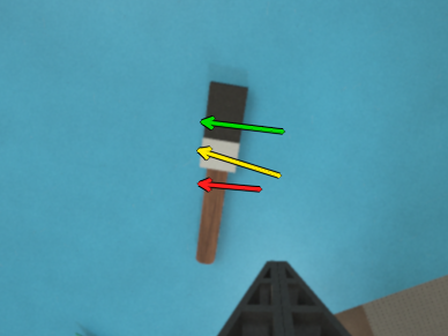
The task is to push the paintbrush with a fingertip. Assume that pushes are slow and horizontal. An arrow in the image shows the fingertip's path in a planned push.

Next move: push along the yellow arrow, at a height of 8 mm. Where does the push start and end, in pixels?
From (278, 175) to (199, 150)

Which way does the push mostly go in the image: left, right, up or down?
left

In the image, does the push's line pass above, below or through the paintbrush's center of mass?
Above it

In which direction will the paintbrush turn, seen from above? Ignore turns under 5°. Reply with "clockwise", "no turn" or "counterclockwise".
counterclockwise
